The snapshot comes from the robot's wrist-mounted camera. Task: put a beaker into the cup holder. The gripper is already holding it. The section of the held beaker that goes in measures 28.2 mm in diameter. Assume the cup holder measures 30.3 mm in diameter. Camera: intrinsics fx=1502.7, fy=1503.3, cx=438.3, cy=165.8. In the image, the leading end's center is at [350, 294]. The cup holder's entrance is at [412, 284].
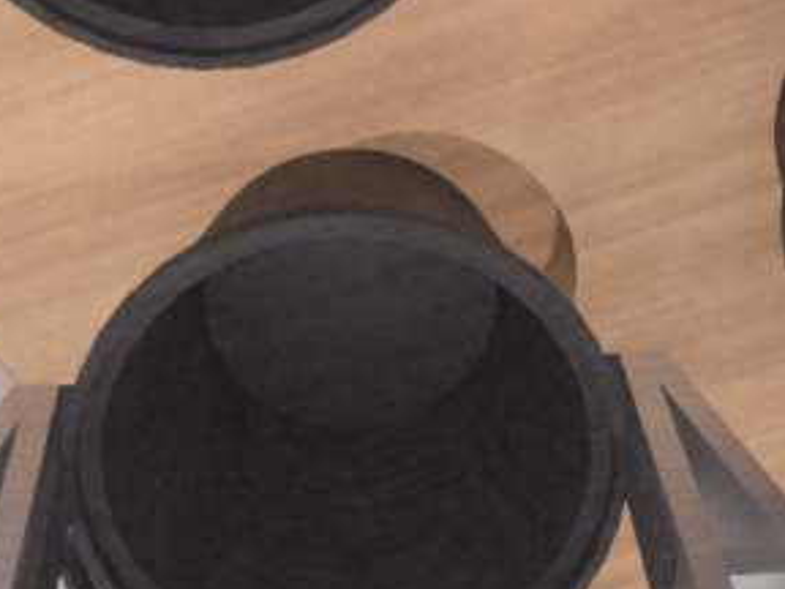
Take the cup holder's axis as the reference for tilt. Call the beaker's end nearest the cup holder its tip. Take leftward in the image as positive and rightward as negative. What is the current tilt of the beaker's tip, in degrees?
-2°
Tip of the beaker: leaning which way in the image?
Right
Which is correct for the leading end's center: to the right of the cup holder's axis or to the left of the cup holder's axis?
left
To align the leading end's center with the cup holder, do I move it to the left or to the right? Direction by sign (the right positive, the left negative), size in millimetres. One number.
5.7
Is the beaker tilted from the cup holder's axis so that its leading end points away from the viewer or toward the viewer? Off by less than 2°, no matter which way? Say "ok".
away
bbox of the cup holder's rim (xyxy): [246, 131, 575, 423]
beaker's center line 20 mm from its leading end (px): [348, 404]
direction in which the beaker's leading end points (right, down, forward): [-0.05, -0.35, 0.94]
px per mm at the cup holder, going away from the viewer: 9.6
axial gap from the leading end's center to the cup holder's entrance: 1.2 mm
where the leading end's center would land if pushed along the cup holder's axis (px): [350, 288]
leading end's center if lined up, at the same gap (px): [413, 290]
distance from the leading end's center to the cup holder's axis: 5.7 mm
